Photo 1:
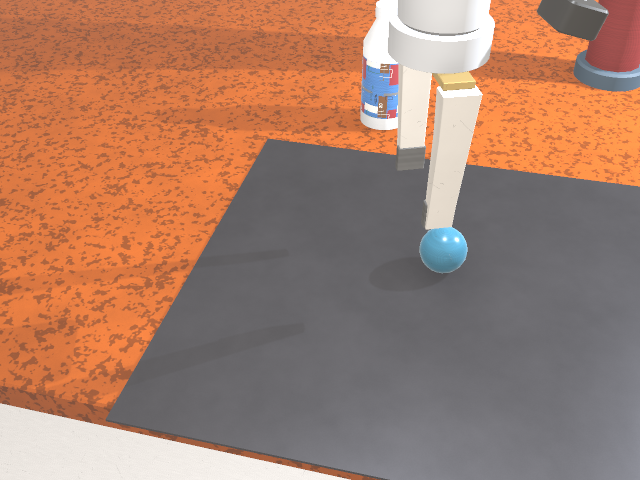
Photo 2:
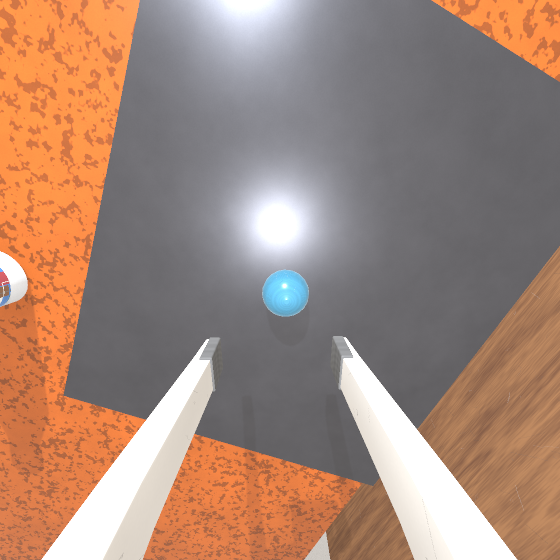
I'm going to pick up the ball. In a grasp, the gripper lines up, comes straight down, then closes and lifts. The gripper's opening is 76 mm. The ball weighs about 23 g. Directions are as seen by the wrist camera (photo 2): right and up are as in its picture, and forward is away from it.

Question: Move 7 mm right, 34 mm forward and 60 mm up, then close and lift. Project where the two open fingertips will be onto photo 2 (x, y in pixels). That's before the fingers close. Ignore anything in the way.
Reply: (240, 268) and (330, 267)

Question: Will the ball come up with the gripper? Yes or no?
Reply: No

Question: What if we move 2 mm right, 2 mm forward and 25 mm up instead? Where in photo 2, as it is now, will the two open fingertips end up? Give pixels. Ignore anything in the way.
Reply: (224, 317) and (332, 316)

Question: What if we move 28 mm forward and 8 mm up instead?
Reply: (230, 332) and (323, 330)

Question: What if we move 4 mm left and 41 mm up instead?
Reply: (216, 293) and (325, 292)

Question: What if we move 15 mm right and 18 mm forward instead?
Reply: (247, 345) and (345, 344)

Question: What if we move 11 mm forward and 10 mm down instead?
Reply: (225, 361) and (327, 359)

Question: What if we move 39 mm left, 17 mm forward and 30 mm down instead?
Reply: (177, 385) and (276, 383)

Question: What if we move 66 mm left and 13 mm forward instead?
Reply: (138, 347) and (240, 346)
